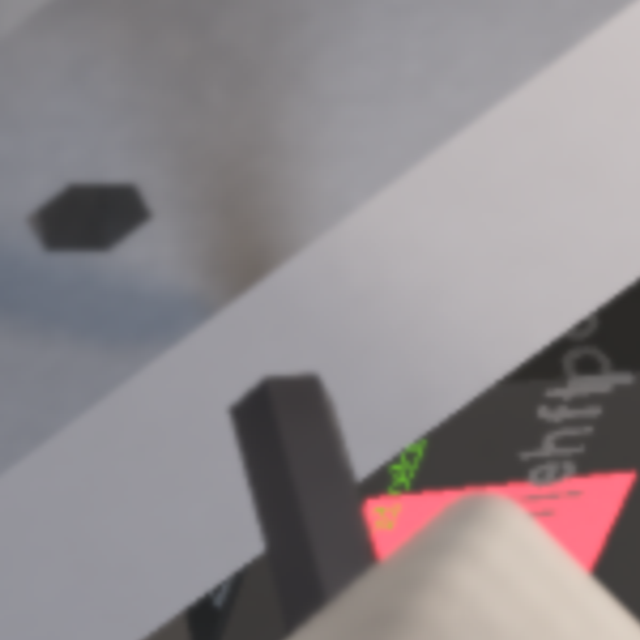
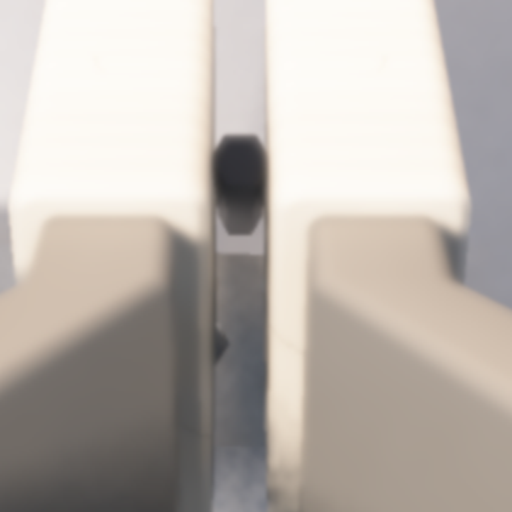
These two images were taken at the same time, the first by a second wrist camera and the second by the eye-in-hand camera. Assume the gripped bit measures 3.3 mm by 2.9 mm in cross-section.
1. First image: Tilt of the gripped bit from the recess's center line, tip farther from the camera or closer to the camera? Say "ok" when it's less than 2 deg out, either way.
Farther

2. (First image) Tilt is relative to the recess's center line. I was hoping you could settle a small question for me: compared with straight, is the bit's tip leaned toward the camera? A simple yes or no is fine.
No

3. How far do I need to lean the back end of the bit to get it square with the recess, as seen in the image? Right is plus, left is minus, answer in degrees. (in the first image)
-2°

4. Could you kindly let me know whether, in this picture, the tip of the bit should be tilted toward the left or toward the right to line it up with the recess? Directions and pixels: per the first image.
The tip should be tilted toward the right.

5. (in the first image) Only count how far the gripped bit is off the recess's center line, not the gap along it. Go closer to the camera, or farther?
Closer.

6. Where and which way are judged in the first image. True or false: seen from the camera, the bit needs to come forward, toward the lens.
True

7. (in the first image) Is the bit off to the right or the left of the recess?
It's off to the right.

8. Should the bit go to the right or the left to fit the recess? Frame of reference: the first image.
It should go to the left.

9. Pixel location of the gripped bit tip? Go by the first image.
(279, 400)

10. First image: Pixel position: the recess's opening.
(89, 217)

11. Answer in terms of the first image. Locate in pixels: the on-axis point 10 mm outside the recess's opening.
(141, 492)

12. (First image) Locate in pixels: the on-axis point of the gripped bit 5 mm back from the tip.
(313, 522)

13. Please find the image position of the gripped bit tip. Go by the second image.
(240, 216)

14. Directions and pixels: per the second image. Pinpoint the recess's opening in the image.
(205, 342)

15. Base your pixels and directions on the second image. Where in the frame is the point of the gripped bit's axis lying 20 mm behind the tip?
(240, 193)

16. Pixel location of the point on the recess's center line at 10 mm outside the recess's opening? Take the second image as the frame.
(212, 338)

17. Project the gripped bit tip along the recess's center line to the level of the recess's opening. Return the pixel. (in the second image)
(238, 219)

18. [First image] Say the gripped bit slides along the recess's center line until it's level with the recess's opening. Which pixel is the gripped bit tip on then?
(267, 344)
